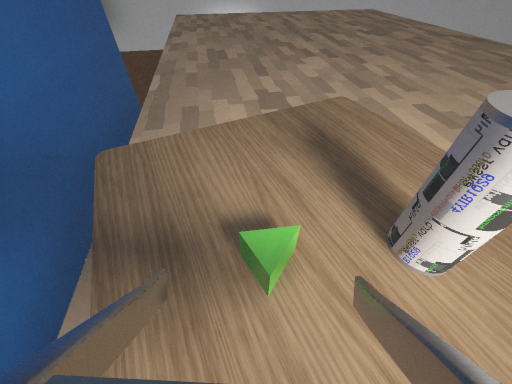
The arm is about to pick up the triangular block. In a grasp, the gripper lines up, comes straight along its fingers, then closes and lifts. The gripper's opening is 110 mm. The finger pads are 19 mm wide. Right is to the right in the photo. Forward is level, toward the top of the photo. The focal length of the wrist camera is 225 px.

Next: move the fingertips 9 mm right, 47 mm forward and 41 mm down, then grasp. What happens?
It's held firmly, and lifts cleanly.
